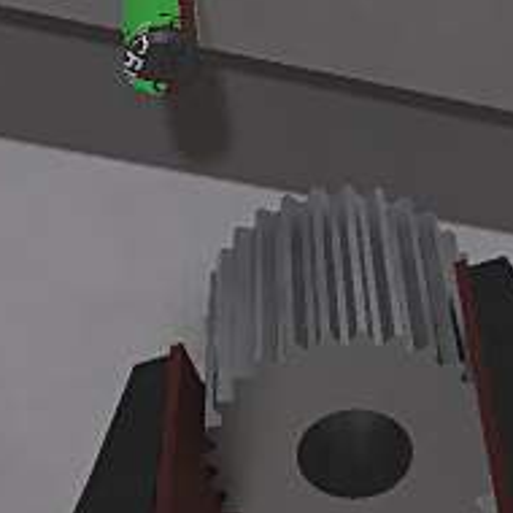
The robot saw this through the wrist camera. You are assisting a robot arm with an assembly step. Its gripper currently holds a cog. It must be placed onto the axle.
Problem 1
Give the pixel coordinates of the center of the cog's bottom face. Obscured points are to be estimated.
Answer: (340, 296)
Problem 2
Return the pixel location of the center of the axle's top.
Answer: (163, 68)
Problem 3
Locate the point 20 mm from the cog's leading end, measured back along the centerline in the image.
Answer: (353, 435)
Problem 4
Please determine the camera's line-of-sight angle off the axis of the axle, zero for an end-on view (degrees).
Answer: 34°
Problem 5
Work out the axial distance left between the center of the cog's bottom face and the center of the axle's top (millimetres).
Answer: 42 mm
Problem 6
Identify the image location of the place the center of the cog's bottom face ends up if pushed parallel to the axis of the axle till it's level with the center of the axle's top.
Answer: (294, 67)
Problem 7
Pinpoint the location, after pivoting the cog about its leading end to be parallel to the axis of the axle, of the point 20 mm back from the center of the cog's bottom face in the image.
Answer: (371, 448)
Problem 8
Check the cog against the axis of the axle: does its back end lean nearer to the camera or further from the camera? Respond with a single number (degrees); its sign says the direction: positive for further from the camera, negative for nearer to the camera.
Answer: -5
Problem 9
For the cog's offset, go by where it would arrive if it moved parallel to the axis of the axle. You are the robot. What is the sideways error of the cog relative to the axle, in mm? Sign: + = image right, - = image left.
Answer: +17 mm
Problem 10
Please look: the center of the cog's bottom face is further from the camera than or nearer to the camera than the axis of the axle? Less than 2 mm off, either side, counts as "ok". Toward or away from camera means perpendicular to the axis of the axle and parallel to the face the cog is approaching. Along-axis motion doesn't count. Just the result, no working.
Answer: Further
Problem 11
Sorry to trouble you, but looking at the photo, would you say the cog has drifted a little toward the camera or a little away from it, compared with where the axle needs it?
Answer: away
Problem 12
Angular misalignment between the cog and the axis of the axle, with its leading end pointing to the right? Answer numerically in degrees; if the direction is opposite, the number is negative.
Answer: +4
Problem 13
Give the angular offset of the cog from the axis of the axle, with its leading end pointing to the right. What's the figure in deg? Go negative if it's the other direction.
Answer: +4
